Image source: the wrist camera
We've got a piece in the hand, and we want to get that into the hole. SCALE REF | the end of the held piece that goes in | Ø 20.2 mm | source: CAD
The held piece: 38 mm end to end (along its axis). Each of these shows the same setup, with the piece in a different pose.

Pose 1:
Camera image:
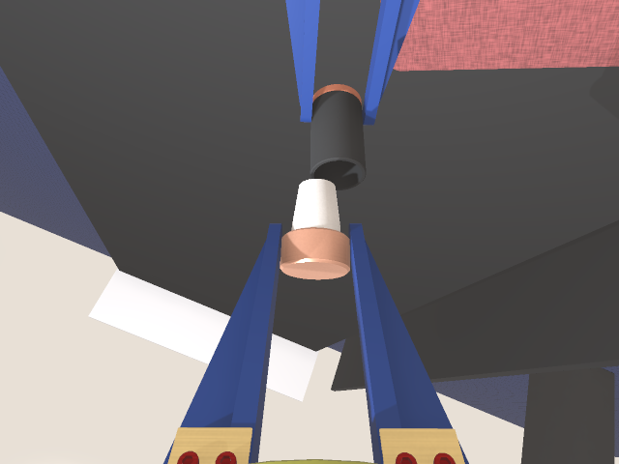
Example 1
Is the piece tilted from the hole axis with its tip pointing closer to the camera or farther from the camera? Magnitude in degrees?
7 degrees closer

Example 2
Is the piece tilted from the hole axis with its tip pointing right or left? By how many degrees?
1 degree right

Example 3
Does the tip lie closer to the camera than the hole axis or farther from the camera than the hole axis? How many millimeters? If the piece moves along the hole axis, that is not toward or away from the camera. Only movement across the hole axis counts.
4 mm farther
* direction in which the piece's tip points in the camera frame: [0.03, -0.93, 0.36]
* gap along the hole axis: 3 mm

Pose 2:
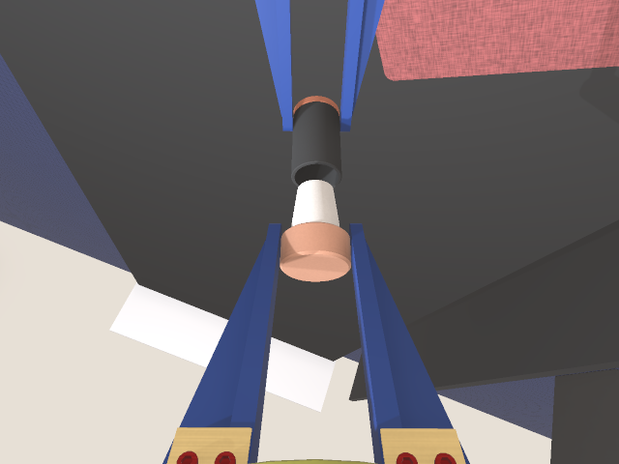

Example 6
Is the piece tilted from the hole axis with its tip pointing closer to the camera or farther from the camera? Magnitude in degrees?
0 degrees

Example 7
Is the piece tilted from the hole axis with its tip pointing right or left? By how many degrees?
0 degrees

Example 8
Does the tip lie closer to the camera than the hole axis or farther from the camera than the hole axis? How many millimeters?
8 mm closer
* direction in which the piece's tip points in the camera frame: [0.01, -0.87, 0.49]
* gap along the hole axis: 13 mm

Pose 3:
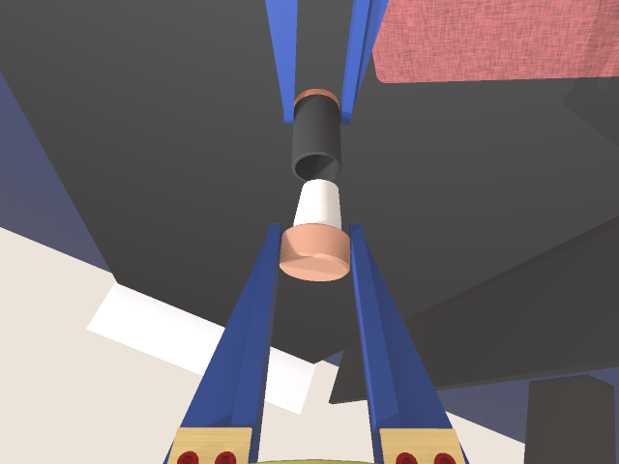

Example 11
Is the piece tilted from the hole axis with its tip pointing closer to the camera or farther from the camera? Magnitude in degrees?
3 degrees closer

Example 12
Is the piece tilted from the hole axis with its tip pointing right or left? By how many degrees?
4 degrees right

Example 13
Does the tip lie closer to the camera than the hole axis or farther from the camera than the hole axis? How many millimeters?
8 mm closer
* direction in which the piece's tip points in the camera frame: [0.08, -0.89, 0.45]
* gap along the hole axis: 18 mm

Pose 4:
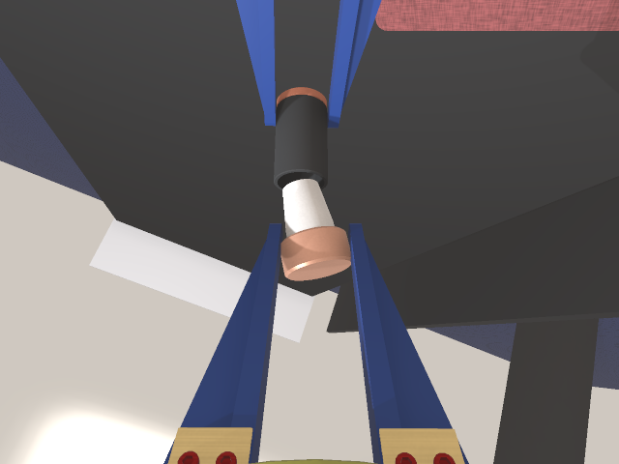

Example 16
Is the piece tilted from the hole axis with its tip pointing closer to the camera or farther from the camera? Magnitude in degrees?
0 degrees

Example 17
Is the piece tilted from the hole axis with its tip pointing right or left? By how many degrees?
12 degrees left

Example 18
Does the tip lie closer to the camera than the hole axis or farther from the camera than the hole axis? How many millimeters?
2 mm closer
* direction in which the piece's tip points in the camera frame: [-0.21, -0.92, 0.33]
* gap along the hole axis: 3 mm

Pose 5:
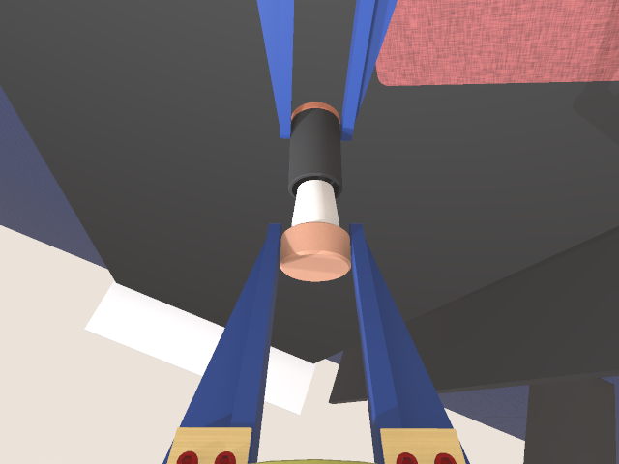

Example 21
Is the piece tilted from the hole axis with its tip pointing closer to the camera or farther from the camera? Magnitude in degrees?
0 degrees

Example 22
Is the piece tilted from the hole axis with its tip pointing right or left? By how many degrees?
0 degrees

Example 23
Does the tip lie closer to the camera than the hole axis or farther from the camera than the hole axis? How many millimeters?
0 mm
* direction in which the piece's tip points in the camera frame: [0.01, -0.87, 0.49]
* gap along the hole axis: 0 mm
